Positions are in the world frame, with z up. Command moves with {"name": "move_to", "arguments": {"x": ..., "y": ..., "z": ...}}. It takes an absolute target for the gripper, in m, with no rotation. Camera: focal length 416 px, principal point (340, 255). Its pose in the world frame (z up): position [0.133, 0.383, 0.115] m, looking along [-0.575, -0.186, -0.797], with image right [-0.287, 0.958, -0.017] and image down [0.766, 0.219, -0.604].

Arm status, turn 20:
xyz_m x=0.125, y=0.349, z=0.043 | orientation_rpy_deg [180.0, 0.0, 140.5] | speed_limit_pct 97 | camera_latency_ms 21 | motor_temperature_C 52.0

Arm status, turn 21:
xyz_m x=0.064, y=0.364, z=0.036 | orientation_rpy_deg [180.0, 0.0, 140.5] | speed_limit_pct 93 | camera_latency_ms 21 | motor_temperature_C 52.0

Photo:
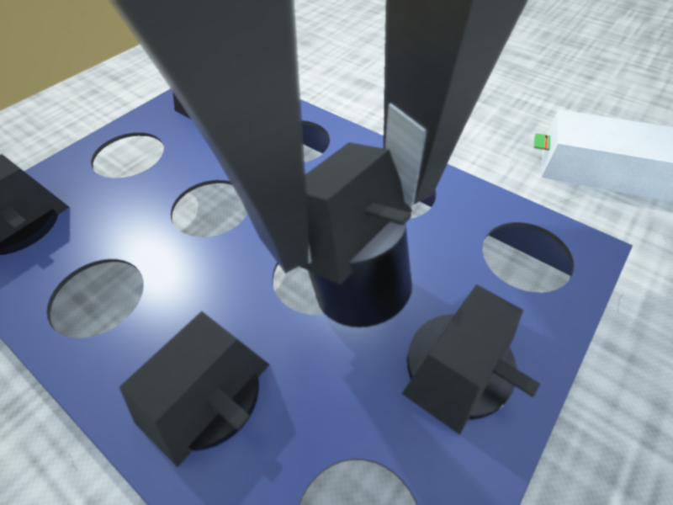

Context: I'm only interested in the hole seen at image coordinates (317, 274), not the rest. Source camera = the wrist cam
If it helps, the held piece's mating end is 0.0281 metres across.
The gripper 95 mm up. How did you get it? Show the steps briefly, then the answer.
Now at x=0.064, y=0.364, z=0.036
Move by x=0.000, y=0.000, z=0.095
x: 0.064 + 0.000 = 0.064
y: 0.364 + 0.000 = 0.364
z: 0.036 + 0.095 = 0.131
So: {"name": "move_to", "arguments": {"x": 0.064, "y": 0.364, "z": 0.131}}

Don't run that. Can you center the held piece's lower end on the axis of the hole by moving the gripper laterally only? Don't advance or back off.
{"name": "move_to", "arguments": {"x": 0.060, "y": 0.348, "z": 0.036}}

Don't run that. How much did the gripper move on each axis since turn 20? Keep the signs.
x=-0.061, y=0.015, z=-0.007
